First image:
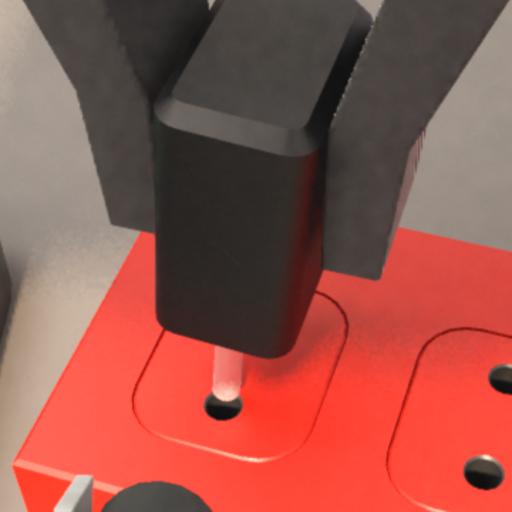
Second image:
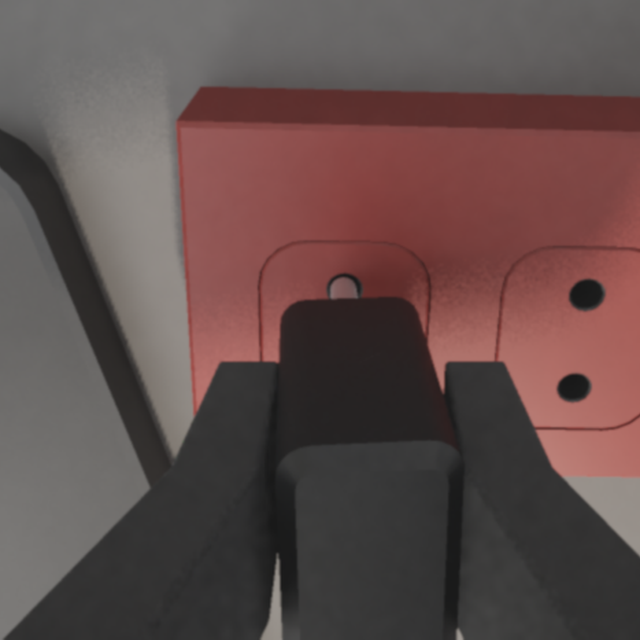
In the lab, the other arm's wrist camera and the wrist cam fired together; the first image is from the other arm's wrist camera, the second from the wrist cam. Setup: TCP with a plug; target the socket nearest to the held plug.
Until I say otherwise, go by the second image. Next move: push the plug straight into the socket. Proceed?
No. Tilt the plug's rear end 4 deg to the left and 2 deg further from the camera, pivoting on its tip. Move the plug 0.0011 m further from the camera. Then slide it straight in.
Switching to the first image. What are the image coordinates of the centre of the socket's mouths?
(242, 360)
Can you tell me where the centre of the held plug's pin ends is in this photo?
(244, 349)
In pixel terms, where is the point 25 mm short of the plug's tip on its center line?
(253, 240)
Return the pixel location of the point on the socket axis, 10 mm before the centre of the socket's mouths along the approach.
(240, 321)
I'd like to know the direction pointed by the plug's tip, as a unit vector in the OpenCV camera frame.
[-0.07, 0.62, 0.78]
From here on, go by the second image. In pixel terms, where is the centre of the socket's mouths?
(343, 337)
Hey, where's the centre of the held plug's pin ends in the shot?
(343, 337)
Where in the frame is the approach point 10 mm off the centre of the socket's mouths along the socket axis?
(342, 367)
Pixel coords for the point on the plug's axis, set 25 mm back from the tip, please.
(352, 415)
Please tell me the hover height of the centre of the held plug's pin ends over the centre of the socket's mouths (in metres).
0.0018
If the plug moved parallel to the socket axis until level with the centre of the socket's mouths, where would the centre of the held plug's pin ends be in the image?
(343, 332)
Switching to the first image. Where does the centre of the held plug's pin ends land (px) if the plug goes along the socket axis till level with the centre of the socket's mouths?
(244, 356)
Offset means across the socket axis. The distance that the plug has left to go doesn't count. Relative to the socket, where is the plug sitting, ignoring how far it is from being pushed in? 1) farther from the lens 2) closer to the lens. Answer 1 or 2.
1
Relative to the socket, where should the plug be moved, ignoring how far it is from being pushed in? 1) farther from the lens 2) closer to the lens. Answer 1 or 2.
2
